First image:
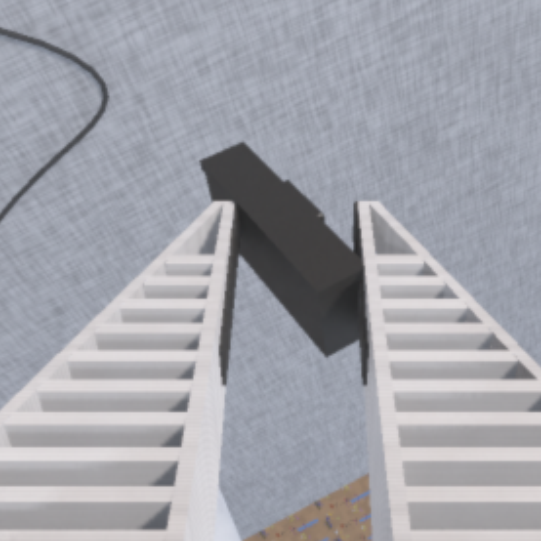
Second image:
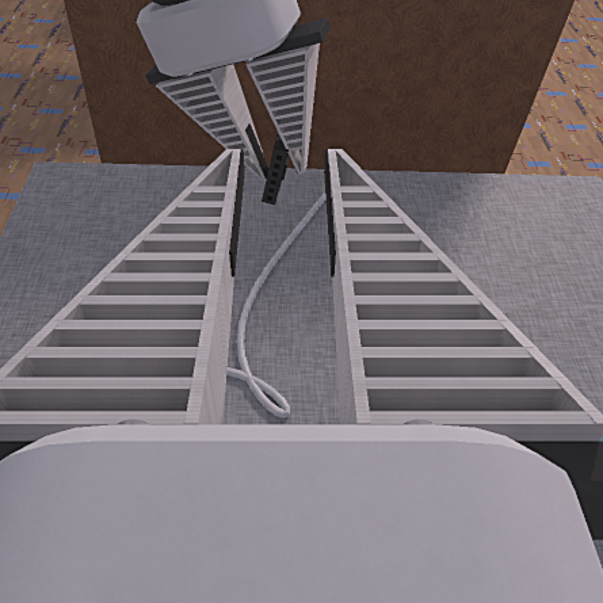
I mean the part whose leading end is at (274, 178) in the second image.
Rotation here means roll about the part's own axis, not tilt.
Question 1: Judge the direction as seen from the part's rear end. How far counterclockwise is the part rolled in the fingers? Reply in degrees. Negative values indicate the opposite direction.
31
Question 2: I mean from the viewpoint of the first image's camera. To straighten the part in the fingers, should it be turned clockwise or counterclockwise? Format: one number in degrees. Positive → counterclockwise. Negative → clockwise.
-31
